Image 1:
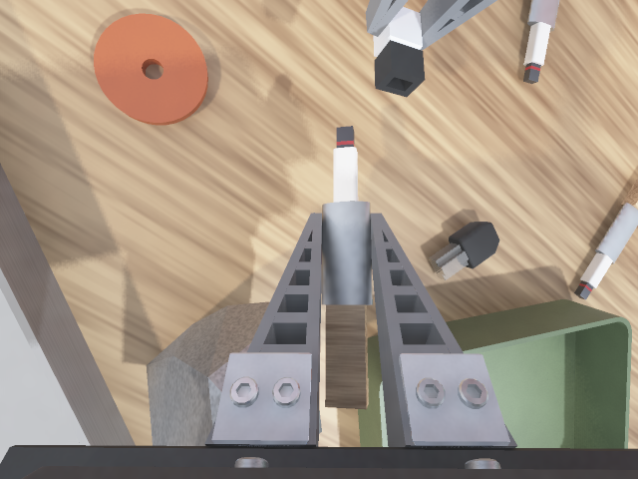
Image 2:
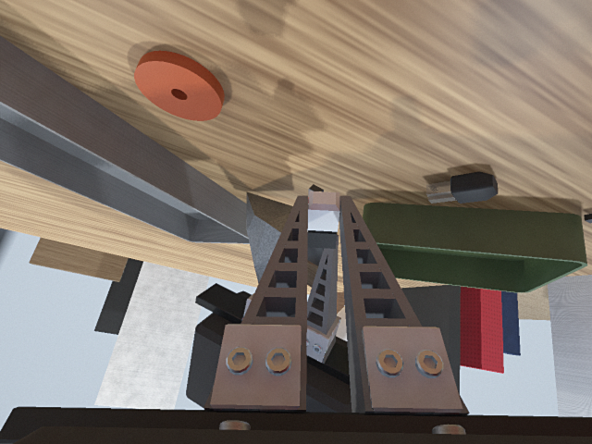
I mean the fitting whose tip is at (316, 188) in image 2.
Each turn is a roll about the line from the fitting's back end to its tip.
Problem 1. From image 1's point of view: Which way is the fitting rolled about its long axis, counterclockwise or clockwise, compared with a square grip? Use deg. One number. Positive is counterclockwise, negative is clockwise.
11

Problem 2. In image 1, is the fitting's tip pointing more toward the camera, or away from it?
away
